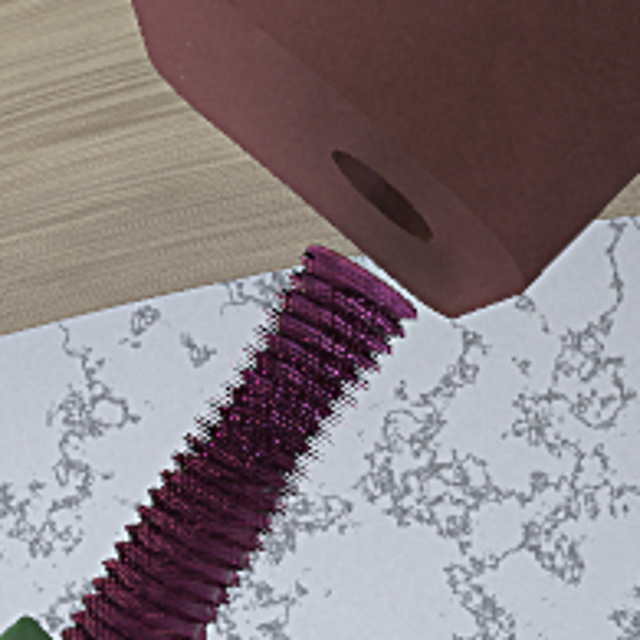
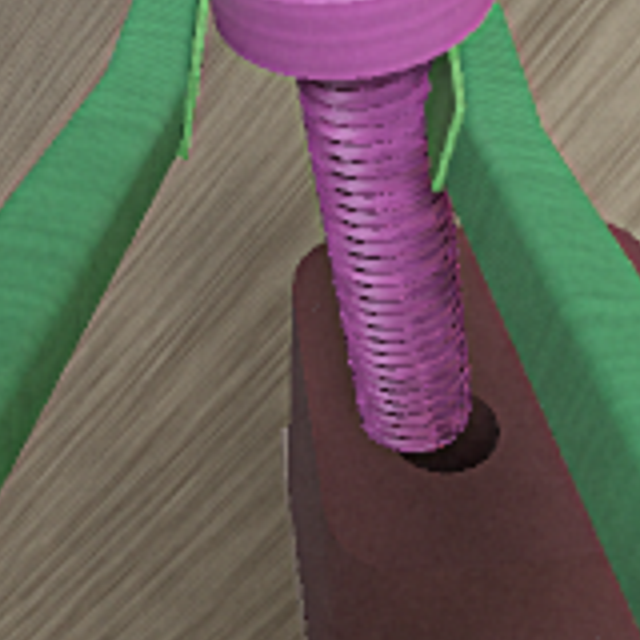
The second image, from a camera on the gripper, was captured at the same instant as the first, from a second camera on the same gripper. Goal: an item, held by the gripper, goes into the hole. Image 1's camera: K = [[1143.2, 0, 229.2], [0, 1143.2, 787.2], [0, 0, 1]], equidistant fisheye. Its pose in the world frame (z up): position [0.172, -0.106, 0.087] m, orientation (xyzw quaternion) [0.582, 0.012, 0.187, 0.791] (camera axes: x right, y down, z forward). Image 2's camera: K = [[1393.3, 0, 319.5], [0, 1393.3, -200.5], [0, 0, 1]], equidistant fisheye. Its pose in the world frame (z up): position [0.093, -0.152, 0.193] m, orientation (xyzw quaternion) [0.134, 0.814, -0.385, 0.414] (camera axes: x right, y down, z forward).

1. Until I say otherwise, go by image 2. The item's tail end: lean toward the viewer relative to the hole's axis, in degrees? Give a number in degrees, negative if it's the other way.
2

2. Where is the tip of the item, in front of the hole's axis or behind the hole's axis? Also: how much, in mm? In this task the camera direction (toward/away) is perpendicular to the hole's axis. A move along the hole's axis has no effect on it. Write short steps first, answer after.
Image 2: tip at (416, 409), hole at (443, 428)
Image 1: tip at (364, 277), hole at (382, 196)
Let g be the gap along the axis, d the offset away from image 2's camera, and s the offset to the right in image 2
s ≈ -4.1 mm
In image 2 it looks 2.2 mm out along the axis: 0.61 g + 0.79 d + 0.01 s = 2.2
In image 1 it looks 8.6 mm out along the axis: 0.98 g + 0.2 d - 0.05 s = 8.6
Solving: g = 9.5 mm, d = -4.5 mm
So: in front, 4.5 mm

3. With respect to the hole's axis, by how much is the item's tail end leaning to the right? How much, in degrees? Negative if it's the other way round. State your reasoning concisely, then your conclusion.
Tip at (416, 409)
50 mm back along its center line: (378, 147)
If it were straight, that would be at (448, 142)
The difference has a component of 69.3 px to the left
At about 8.68 px/mm, that's 69.3 / 8.68 = 8.0 mm
Its tail end leans asin(8.0 / 50) = 9° that way, so its tip points to the right
So: -9

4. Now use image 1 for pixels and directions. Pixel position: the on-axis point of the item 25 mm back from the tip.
(249, 452)

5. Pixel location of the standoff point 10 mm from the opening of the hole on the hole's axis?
(327, 254)

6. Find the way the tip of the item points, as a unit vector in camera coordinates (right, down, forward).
[0.54, -0.79, -0.30]

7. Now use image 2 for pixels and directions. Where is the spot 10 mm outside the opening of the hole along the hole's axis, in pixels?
(449, 386)

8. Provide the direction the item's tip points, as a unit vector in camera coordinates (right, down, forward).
[0.13, 0.88, 0.45]

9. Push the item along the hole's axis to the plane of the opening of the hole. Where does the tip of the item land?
(411, 450)

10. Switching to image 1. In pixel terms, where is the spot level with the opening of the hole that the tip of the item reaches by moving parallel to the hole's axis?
(419, 221)
